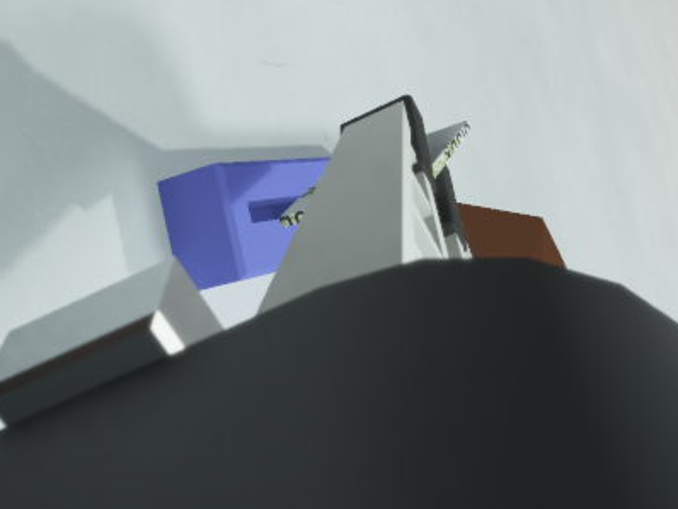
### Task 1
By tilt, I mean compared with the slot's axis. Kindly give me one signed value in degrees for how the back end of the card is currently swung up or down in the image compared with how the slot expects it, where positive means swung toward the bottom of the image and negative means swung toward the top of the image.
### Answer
-2°
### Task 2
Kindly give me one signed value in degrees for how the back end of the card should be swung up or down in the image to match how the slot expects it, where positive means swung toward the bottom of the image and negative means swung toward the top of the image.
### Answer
+2°
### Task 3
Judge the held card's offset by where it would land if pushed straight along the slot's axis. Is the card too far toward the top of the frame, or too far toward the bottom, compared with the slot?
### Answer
Too far toward the top
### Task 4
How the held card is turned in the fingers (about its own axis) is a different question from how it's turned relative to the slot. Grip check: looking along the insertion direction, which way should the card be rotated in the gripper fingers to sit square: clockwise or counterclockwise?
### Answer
Counterclockwise
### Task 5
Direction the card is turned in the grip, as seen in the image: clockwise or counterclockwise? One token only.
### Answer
clockwise
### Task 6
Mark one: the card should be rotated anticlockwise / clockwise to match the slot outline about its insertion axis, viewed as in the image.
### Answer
clockwise
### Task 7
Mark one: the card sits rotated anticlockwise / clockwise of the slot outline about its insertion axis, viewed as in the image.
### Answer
anticlockwise
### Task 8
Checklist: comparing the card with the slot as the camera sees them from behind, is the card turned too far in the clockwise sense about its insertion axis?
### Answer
No
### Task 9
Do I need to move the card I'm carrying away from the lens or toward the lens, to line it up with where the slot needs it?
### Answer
I need to move it away from the lens.
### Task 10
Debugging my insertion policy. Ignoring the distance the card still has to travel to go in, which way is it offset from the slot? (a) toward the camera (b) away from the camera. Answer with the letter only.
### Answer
a
